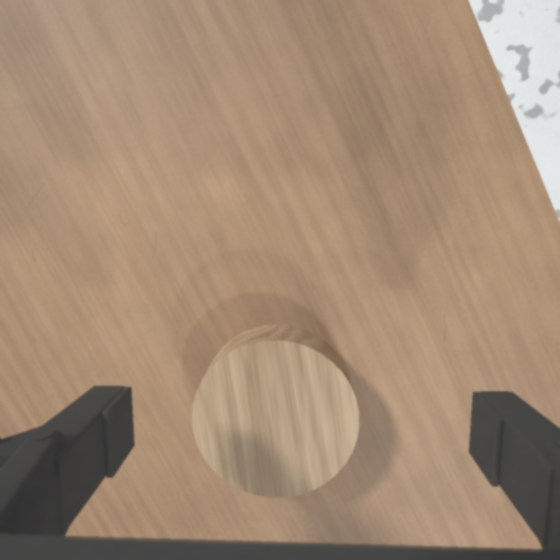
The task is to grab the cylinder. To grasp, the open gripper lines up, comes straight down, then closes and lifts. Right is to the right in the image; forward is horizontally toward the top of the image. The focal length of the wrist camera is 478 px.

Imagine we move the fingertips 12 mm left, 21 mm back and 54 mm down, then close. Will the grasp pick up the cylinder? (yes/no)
yes

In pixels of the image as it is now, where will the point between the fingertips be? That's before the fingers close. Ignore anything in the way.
[269, 406]

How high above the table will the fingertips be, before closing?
8 mm

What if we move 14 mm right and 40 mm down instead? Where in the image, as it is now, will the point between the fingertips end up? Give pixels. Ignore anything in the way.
[337, 371]

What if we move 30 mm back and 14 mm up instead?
[299, 544]

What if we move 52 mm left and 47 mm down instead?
[167, 362]

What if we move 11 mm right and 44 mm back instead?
[334, 555]

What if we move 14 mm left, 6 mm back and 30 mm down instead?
[260, 397]

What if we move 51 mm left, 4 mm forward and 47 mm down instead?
[168, 352]
